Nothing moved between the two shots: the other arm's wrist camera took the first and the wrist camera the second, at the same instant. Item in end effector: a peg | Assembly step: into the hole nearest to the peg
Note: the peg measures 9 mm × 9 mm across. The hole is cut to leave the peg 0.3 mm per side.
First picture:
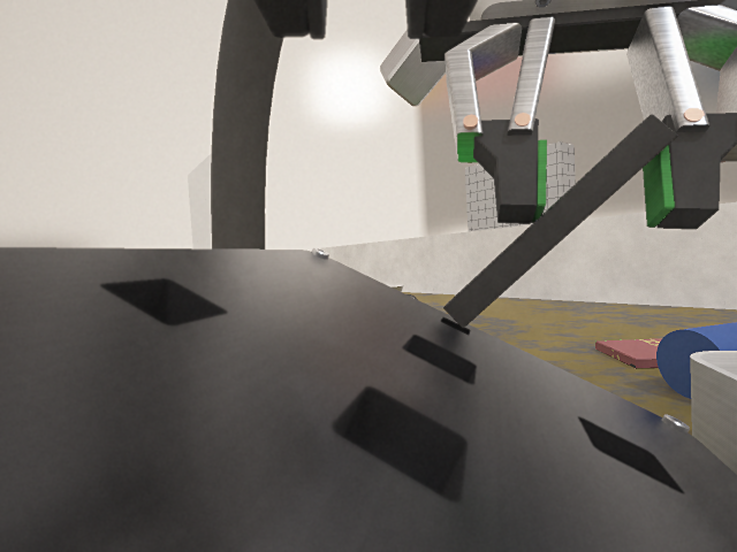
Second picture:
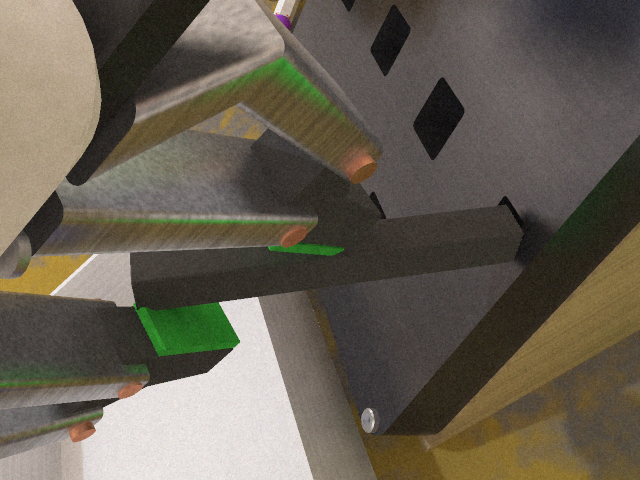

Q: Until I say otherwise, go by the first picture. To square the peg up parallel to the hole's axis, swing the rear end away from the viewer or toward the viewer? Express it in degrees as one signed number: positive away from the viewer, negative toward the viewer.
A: +2
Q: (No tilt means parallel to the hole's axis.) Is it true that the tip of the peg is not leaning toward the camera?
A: Yes
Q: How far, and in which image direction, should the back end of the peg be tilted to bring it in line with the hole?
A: 21° to the left
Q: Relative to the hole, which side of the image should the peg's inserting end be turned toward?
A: Right
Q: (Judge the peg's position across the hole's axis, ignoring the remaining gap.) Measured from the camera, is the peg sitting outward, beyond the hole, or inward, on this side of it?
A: Outward
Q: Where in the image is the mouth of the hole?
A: [455, 325]
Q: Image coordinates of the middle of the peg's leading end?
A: [454, 316]
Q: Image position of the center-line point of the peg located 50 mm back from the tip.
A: [579, 201]
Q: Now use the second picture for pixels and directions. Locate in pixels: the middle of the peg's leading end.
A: [509, 233]
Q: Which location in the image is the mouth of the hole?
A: [502, 224]
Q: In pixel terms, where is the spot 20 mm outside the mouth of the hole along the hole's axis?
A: [427, 211]
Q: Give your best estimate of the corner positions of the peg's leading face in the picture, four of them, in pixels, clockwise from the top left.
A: [506, 203], [524, 233], [513, 263], [496, 233]
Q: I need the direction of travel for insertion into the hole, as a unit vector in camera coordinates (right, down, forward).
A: [0.88, 0.12, 0.45]
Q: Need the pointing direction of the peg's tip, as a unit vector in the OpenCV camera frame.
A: [0.97, -0.12, 0.19]
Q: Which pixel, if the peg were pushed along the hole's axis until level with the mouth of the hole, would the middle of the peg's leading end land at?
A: [516, 234]
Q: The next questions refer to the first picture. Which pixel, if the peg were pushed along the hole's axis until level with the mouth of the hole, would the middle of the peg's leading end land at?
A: [451, 320]
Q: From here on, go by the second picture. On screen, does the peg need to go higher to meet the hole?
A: Yes
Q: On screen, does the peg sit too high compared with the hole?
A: No
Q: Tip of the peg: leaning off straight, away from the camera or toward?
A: Toward
